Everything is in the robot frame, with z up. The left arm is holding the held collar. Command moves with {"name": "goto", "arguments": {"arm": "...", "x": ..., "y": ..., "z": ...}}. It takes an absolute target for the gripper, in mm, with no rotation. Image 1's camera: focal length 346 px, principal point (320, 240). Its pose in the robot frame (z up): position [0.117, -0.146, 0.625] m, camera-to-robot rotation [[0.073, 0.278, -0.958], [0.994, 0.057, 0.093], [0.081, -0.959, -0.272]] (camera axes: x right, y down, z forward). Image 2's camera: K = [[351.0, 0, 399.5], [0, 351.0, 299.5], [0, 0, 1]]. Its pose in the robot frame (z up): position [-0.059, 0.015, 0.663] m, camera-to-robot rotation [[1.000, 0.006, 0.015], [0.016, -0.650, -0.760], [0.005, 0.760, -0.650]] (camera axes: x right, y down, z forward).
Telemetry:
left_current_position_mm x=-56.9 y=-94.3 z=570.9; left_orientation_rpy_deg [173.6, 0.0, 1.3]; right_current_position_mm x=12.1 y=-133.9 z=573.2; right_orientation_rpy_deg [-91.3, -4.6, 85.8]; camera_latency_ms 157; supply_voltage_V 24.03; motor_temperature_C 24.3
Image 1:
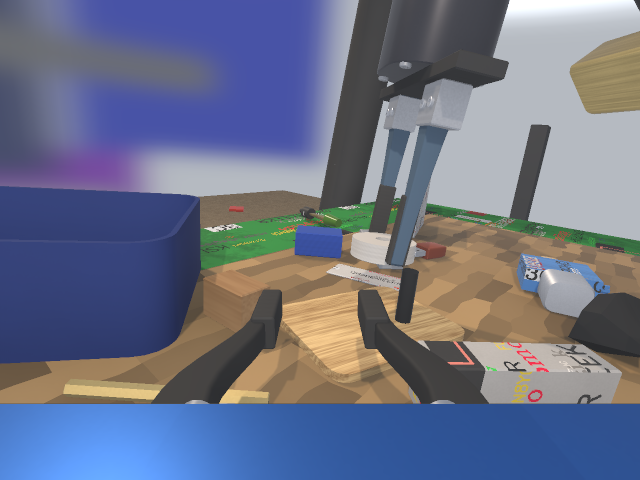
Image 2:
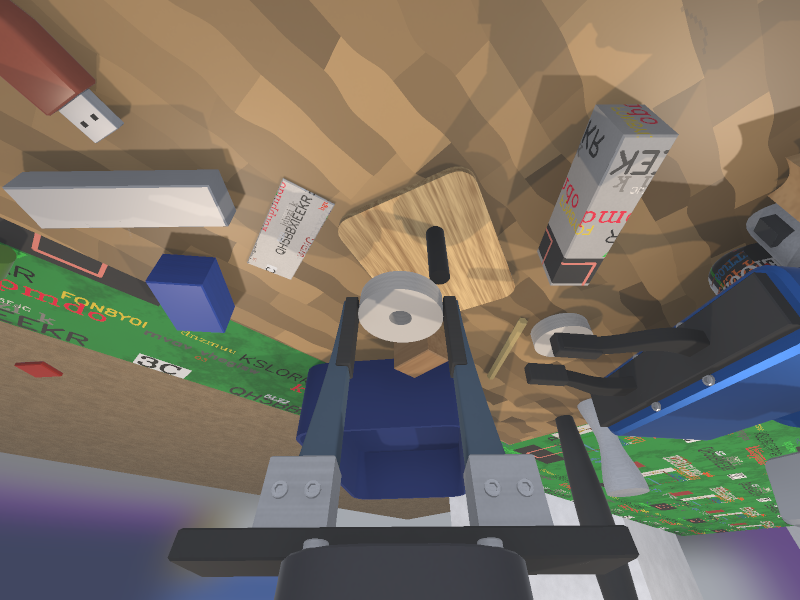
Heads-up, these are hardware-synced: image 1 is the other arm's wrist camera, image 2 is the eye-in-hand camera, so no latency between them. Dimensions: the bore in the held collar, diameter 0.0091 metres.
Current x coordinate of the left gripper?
-56.9
